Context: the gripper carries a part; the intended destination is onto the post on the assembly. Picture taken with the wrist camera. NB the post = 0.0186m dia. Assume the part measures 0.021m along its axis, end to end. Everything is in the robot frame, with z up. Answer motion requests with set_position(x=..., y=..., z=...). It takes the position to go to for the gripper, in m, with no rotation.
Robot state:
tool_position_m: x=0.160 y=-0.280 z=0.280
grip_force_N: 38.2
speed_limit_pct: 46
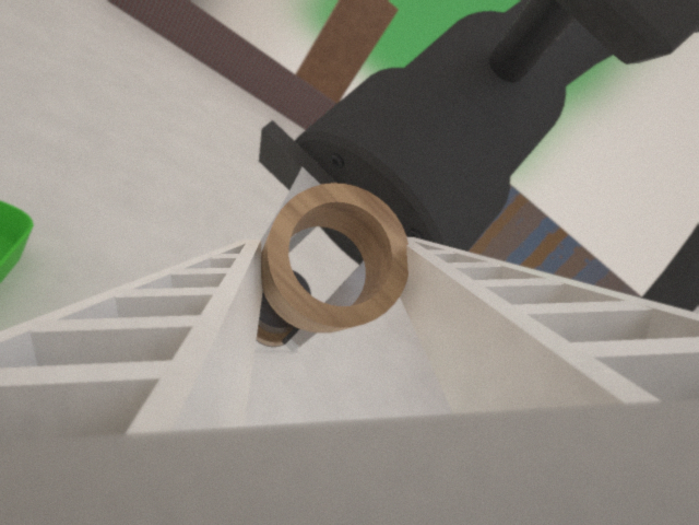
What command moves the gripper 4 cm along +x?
set_position(x=0.200, y=-0.280, z=0.280)
